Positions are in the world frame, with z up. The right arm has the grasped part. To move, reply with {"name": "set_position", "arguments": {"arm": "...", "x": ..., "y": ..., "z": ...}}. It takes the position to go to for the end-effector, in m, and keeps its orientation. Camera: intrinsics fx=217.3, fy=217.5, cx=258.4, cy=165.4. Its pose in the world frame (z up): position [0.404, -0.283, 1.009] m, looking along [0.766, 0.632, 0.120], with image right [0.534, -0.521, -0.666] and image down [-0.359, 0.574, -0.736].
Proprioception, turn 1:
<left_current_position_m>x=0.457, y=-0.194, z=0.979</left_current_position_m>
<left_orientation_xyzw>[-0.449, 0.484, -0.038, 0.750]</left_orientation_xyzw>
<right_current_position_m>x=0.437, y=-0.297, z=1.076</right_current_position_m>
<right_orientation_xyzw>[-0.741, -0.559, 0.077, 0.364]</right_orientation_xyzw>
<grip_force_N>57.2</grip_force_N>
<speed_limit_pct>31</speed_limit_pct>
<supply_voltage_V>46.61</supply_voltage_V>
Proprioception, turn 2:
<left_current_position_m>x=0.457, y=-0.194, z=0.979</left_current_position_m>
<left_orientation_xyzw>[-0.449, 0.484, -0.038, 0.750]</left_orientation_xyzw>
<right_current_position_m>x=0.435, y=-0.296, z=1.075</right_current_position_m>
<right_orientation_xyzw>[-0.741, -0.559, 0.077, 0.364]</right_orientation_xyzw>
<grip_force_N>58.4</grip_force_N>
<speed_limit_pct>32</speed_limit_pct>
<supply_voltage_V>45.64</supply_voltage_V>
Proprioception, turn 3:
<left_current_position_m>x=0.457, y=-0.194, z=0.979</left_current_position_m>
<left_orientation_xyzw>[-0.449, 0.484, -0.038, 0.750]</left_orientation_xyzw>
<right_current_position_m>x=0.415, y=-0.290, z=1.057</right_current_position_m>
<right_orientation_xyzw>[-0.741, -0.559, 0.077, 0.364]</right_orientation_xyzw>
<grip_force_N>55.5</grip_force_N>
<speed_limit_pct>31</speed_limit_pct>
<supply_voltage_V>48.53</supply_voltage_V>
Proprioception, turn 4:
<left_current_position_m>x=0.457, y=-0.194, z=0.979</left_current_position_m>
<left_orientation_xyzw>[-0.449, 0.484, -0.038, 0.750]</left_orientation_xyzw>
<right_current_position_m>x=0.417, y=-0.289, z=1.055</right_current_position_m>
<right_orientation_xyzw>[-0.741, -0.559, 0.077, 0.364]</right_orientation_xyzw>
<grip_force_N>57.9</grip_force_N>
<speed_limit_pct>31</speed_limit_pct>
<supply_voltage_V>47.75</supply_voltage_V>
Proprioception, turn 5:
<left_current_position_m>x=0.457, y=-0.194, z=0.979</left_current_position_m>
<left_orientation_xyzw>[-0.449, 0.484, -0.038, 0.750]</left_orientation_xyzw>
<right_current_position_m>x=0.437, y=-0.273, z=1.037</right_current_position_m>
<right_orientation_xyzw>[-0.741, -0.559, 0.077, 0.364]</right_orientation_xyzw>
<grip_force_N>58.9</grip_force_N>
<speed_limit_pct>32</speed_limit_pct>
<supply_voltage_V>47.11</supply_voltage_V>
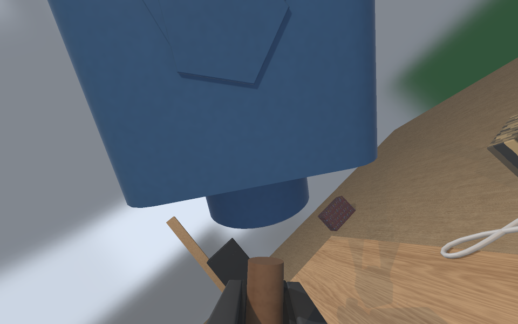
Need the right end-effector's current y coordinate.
-0.273
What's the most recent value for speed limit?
32%
